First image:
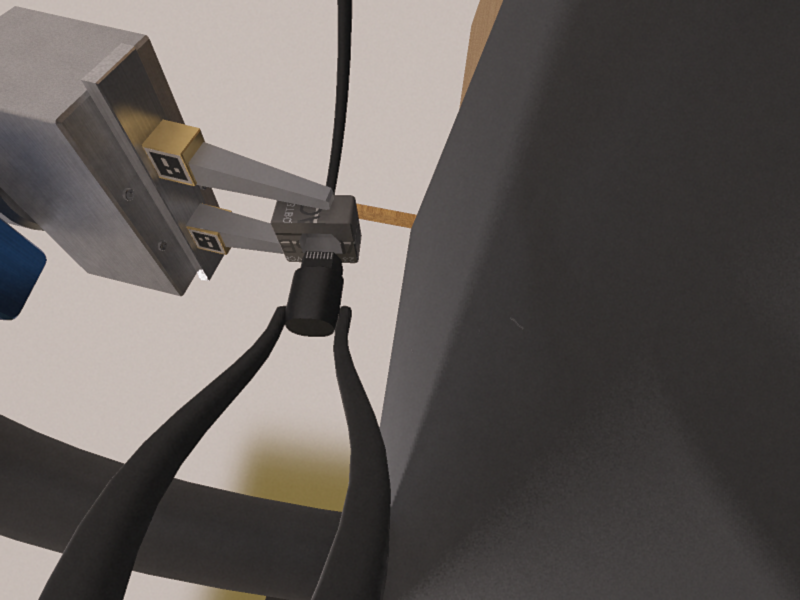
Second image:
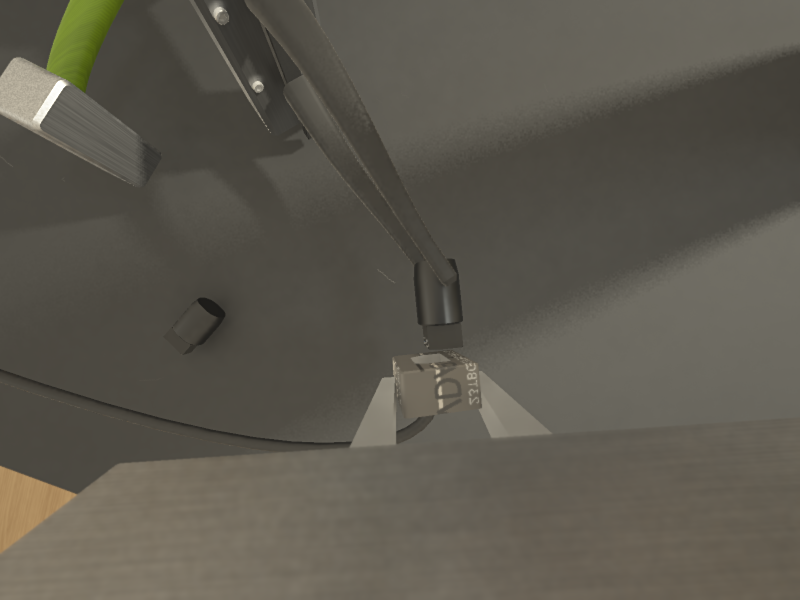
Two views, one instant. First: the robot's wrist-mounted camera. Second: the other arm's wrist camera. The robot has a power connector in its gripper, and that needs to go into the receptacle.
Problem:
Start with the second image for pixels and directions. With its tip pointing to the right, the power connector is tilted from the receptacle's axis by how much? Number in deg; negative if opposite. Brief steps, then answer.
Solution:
Tip at (442, 345)
20 mm back along its center line: (437, 297)
If it were straight, that would be at (437, 297)
The difference has a component of 0.0 px to the right
At about 2.42 px/mm, that's 0.0 / 2.42 = 0.0 mm
Its tail end leans asin(0.0 / 20) = 0° that way
Final answer: 0

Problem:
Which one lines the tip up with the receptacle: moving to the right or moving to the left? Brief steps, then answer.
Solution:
Tip at (442, 345), receptacle at (428, 358)
Gap along the axis ≈ 4.5 mm
Pushed straight in, it lands at (443, 356)
Its miss has a component of 14.4 px to the right
Scale that way ≈ 2.44 px/mm
Offset = 14.4 / 2.44 = 5.9 mm
Final answer: Left

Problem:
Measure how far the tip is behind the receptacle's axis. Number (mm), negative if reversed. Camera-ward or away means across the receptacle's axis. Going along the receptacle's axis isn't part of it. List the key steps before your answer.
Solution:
The second image: tip at (442, 345), receptacle at (428, 358)
The first image: tip at (322, 260), receptacle at (319, 243)
Let g be the gap along the axis, d the offset away from the second image's camera, and s the offset to the right in the second image
s ≈ 5.9 mm
In the second image it looks 4.8 mm out along the axis: 0.98 g + 0.19 d = 4.8
In the first image it looks 2.5 mm across the axis (right is positive): 0.99 d + 0.11 s = 2.5
Solving: g = 4.5 mm, d = 1.9 mm
Final answer: 1.9
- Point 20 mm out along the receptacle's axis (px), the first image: (312, 280)
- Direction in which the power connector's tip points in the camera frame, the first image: [0.05, -0.85, 0.53]
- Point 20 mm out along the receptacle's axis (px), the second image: (424, 310)
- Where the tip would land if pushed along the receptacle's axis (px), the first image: (323, 252)
